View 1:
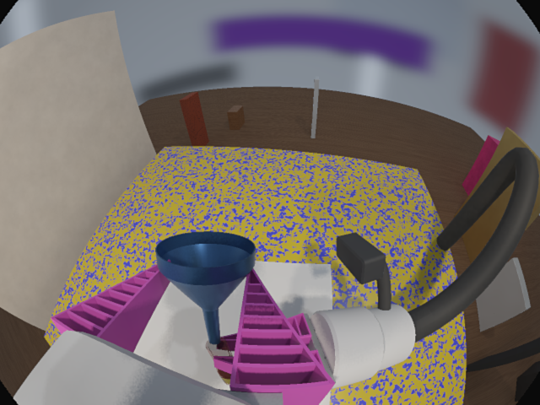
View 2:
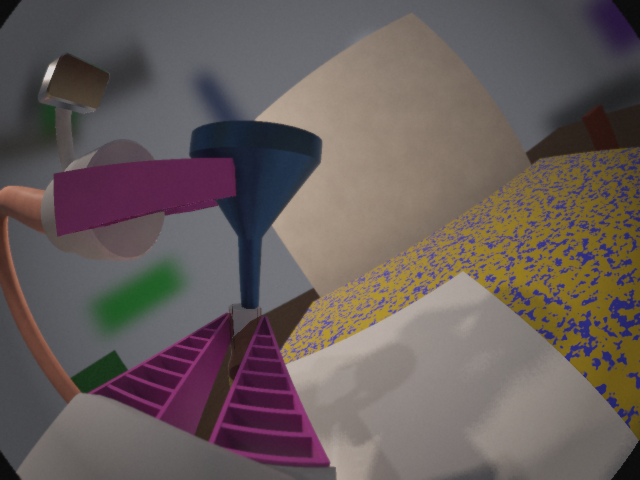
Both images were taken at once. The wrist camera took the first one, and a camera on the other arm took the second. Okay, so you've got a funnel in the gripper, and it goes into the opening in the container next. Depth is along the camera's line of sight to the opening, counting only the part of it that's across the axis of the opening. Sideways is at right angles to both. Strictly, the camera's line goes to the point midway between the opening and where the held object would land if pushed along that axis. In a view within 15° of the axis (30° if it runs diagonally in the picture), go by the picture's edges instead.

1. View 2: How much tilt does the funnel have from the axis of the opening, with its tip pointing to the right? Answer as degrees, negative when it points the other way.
1
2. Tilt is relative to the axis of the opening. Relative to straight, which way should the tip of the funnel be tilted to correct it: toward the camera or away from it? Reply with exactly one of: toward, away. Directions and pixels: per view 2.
toward
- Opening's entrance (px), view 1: [215, 343]
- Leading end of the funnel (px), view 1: [214, 340]
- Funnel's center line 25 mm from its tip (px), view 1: [211, 319]
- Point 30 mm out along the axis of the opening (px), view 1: [203, 318]
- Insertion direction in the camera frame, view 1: [0.16, 0.97, 0.19]
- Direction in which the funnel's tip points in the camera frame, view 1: [-0.04, 0.99, 0.13]
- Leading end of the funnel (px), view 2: [250, 304]
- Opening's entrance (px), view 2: [244, 306]
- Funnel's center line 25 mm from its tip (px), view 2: [249, 260]
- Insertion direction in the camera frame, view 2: [-0.03, 1.00, -0.01]
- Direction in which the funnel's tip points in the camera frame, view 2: [-0.08, 0.98, 0.19]
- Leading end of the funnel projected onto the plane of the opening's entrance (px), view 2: [250, 306]
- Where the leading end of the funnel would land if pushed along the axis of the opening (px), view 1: [215, 341]
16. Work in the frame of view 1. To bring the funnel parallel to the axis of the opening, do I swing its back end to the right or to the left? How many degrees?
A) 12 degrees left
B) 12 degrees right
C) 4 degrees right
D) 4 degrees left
A
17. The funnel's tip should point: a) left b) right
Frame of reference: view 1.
b
